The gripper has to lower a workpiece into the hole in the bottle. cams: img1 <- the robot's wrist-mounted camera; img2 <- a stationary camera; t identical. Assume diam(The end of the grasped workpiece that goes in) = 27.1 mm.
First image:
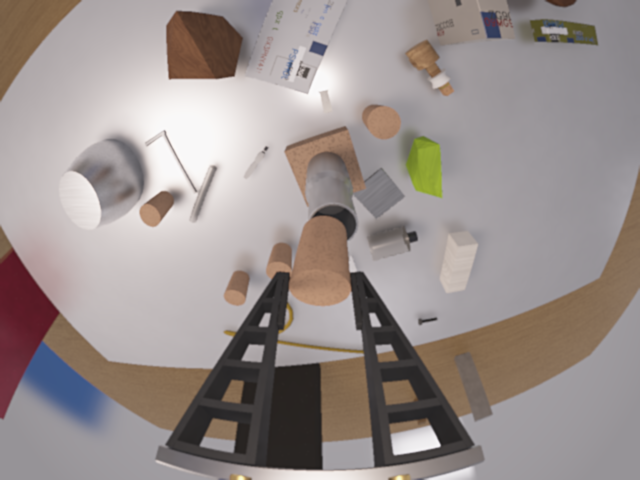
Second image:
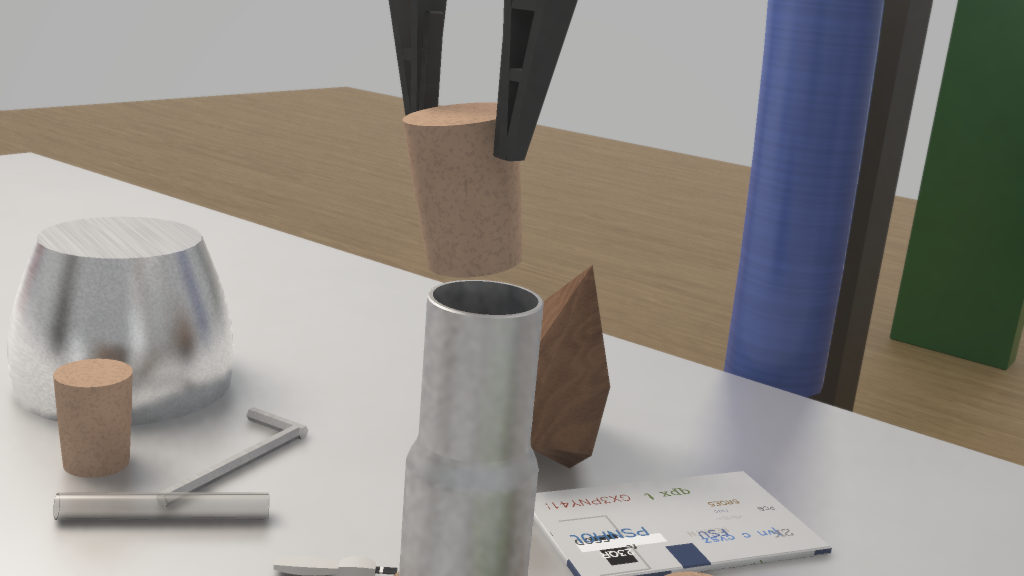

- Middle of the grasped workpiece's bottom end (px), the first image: [324, 233]
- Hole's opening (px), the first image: [333, 226]
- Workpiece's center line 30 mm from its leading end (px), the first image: [320, 274]
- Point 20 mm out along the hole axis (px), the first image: [335, 245]
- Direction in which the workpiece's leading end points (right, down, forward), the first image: [0.06, -0.68, 0.73]
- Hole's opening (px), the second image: [485, 297]
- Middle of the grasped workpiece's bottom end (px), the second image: [475, 261]
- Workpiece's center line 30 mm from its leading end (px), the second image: [463, 148]
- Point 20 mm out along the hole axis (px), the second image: [491, 222]
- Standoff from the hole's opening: 8 mm
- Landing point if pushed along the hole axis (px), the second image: [472, 291]
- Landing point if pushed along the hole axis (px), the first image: [323, 225]

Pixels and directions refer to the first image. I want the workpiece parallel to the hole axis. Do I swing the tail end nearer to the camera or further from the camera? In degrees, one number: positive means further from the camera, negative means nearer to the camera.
-8

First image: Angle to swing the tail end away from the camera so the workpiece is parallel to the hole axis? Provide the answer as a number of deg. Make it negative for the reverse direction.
-8

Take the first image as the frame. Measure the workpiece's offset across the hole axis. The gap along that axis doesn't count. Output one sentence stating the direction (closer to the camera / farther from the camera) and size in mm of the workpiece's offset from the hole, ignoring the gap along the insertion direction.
The workpiece is 1 mm closer to the camera.

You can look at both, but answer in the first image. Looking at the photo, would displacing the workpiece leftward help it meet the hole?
No

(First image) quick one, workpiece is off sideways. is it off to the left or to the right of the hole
to the left

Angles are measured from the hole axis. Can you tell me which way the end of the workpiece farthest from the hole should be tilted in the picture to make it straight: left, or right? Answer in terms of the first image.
Right

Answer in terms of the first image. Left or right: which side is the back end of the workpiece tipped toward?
Left
